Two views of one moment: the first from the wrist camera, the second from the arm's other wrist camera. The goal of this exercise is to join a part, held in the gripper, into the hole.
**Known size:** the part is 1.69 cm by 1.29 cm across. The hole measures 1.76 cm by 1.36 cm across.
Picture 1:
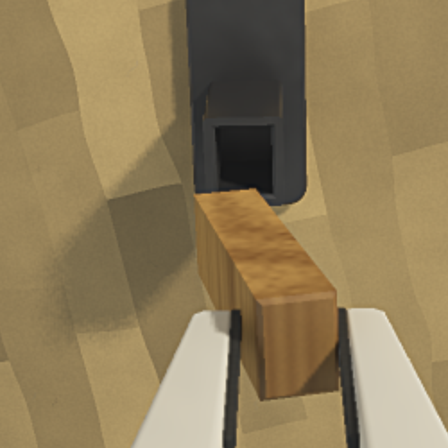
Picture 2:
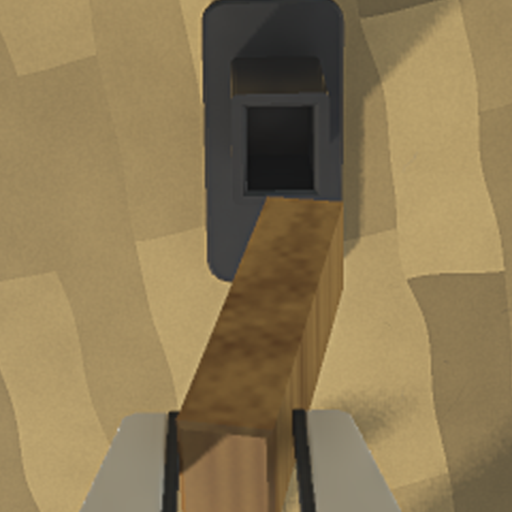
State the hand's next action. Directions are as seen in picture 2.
Tilt the part's tail end 14° right and 6° toward the camera, pivoting on its tip. Shift the part 2.4 mm left and 2.4 mm toward the camera. Then guide it straight in.
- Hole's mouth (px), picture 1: [244, 162]
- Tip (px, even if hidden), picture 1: [226, 229]
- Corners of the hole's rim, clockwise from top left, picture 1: [214, 129], [271, 128], [273, 195], [217, 196]
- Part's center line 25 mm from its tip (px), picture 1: [249, 268]
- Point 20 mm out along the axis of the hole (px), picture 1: [242, 195]
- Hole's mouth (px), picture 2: [280, 150]
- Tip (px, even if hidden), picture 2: [306, 240]
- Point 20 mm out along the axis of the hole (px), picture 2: [285, 184]
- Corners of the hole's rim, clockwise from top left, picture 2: [245, 108], [315, 107], [314, 191], [247, 192]
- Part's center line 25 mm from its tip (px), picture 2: [279, 319]
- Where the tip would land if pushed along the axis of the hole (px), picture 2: [294, 160]
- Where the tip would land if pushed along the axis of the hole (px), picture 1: [232, 154]
